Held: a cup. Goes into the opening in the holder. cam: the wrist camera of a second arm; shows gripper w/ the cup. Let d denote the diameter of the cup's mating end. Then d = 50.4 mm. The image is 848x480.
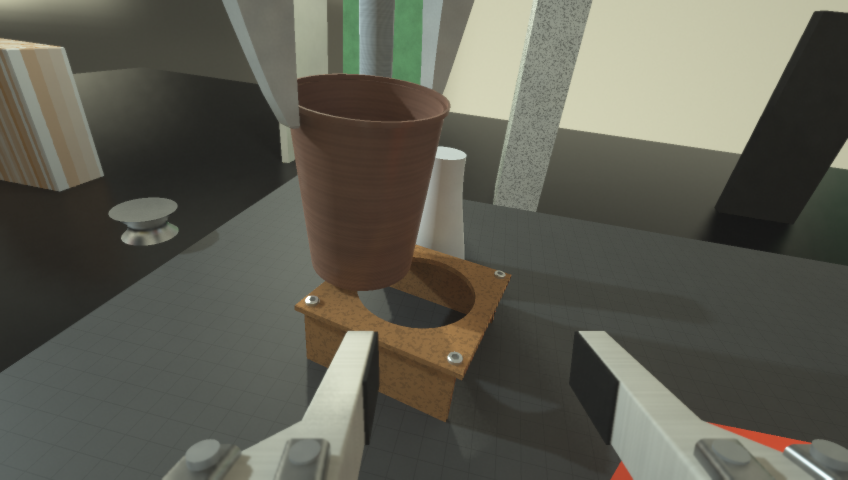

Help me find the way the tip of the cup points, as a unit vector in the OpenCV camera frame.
[-0.11, 0.81, 0.57]
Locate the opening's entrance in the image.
(416, 288)
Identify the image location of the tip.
(362, 257)
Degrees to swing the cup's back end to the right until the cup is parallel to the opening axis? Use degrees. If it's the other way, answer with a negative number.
-1
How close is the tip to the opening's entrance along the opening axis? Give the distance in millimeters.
5.7 mm
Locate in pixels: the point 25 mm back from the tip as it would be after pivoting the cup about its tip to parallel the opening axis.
(363, 214)
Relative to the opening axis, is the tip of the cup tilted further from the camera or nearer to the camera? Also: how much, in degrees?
5 degrees further
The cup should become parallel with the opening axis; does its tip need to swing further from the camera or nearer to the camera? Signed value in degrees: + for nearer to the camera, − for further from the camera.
5
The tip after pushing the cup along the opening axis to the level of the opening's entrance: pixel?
(362, 267)
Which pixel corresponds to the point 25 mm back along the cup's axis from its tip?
(363, 216)
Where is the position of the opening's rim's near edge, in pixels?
(418, 328)
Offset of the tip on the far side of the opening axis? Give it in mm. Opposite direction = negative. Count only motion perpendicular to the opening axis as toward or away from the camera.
15.4
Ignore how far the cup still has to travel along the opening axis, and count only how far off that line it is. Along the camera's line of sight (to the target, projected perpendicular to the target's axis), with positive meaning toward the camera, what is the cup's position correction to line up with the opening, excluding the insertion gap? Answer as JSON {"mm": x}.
{"mm": 15.4}
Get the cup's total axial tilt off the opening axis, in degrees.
5
